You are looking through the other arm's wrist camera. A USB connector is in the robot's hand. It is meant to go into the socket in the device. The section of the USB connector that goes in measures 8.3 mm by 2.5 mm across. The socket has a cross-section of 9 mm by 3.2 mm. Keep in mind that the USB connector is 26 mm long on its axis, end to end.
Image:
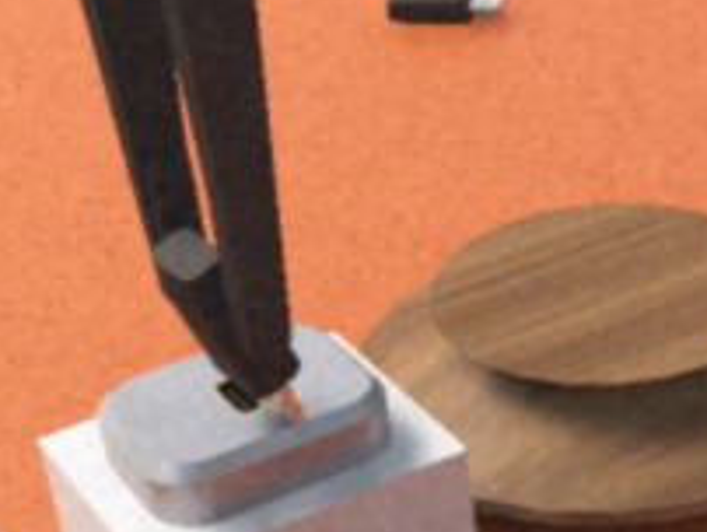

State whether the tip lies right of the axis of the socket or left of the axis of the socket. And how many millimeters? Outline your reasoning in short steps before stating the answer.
Tip at (285, 407), socket at (238, 396)
Gap along the axis ≈ 0.6 mm
Pushed straight in, it lands at (285, 411)
Its miss has a component of 44.0 px right
Scale that way ≈ 8.19 px/mm
Offset = 44.0 / 8.19 = 5.4 mm
=> 5.4 mm right

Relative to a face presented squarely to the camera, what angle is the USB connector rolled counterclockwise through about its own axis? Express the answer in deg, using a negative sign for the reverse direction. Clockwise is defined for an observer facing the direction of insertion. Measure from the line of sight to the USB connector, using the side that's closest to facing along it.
13

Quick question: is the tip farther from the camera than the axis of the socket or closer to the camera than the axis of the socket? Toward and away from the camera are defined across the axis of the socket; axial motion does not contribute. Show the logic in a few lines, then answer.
Tip at (285, 407), socket at (238, 396)
Gap along the axis ≈ 0.6 mm
Pushed straight in, it lands at (285, 411)
Its miss has a component of 23.2 px closer to the camera
Scale that way ≈ 4.29 px/mm
Offset = 23.2 / 4.29 = 5.4 mm
=> closer

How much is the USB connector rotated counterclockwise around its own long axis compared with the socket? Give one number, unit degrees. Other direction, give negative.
6

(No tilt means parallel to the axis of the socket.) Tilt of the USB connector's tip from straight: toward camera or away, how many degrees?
Away, 7°

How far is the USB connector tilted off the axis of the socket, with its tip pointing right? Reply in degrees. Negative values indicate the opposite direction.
18
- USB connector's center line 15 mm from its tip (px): (229, 321)
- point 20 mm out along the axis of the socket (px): (212, 255)
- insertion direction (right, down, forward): [0.06, 0.83, 0.56]
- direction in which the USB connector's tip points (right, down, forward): [0.34, 0.66, 0.67]
